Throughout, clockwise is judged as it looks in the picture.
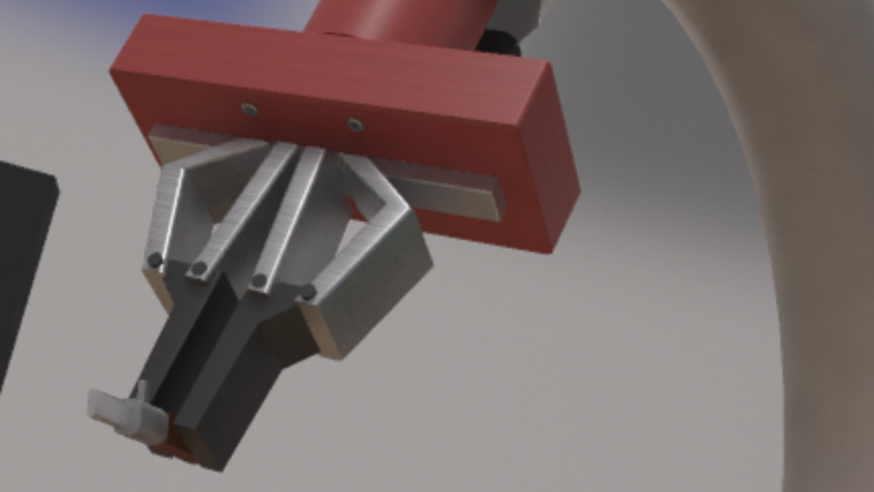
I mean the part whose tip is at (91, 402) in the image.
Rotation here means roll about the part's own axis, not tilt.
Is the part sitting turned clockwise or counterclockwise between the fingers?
counterclockwise
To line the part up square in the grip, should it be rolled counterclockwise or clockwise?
clockwise
